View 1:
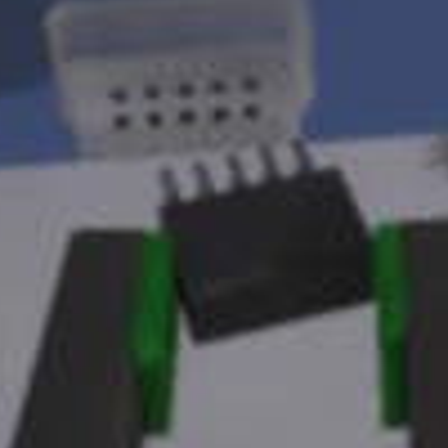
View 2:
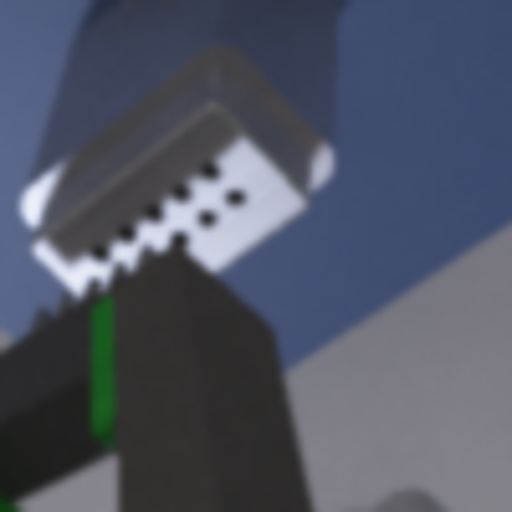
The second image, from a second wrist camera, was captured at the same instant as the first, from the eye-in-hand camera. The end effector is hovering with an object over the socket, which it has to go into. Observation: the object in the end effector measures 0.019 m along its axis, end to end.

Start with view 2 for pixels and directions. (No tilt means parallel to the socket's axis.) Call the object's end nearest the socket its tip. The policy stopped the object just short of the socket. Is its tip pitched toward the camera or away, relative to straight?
Its tip is pitched toward the camera.
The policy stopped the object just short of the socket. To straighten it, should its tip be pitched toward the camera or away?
Its tip should be pitched away from the camera.
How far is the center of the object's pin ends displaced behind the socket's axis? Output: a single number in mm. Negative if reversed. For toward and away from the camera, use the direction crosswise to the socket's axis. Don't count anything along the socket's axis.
2
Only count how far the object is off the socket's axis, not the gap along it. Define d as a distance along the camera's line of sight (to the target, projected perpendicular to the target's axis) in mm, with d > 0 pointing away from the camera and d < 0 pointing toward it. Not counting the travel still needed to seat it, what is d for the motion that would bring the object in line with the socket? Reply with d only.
-2
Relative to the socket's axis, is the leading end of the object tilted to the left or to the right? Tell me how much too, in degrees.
7° right
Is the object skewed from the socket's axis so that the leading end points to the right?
yes
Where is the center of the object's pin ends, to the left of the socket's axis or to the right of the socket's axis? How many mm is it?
4 mm left
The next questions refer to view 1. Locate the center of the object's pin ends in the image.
(232, 171)
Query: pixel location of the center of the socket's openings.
(185, 105)
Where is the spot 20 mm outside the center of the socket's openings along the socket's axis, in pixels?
(192, 233)
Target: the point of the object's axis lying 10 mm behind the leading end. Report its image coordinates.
(258, 234)
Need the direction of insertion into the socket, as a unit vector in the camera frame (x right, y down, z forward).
[-0.10, -0.73, 0.68]
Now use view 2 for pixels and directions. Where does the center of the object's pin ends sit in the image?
(108, 294)
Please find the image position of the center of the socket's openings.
(167, 227)
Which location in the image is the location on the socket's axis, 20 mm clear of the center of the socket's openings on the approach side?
(145, 350)
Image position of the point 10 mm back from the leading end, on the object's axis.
(77, 369)
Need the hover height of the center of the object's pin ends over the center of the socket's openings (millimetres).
9
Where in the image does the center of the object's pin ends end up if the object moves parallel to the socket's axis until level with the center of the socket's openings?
(120, 240)
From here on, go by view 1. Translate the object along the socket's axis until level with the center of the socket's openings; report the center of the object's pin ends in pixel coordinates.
(228, 115)
